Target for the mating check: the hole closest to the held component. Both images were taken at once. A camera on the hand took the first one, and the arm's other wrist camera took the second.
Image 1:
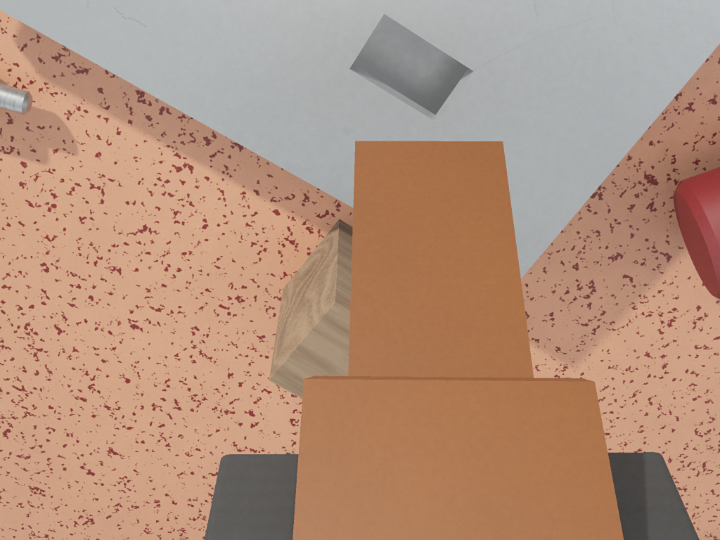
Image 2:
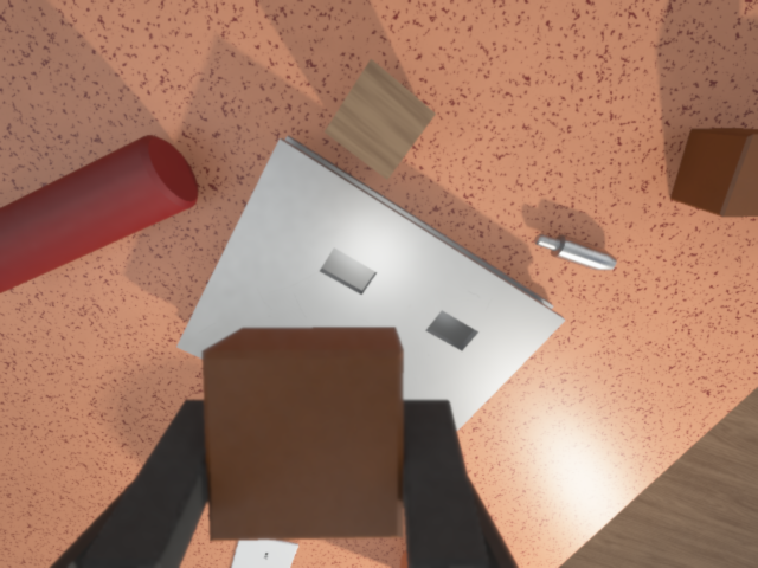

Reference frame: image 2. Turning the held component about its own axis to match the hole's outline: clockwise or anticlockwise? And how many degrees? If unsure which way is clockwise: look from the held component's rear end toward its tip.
clockwise, 32°
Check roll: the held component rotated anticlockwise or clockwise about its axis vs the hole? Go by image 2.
anticlockwise
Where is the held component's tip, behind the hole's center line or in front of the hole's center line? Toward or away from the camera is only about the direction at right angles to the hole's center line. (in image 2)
behind
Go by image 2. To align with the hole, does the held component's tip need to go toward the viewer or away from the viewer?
toward
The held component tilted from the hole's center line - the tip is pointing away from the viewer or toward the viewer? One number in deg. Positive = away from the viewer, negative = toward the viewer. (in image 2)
21
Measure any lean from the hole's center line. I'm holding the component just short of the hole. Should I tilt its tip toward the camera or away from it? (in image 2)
Toward the camera.
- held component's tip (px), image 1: (426, 171)
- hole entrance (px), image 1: (411, 70)
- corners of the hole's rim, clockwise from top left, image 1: (384, 13), (473, 71), (437, 122), (349, 68)
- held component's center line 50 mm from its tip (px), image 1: (441, 481)
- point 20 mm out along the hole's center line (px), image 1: (417, 102)
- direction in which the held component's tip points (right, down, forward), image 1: [0.02, -0.78, 0.63]
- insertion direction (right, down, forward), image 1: [0.00, -0.51, 0.86]
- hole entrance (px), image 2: (348, 272)
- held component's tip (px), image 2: (338, 346)
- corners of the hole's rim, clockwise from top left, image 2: (333, 247), (377, 272), (361, 295), (319, 271)
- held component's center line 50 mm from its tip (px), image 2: (317, 409)
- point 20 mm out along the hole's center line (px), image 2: (344, 292)
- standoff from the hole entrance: 55.6 mm
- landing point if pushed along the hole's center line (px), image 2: (349, 275)
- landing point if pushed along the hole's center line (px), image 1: (408, 62)
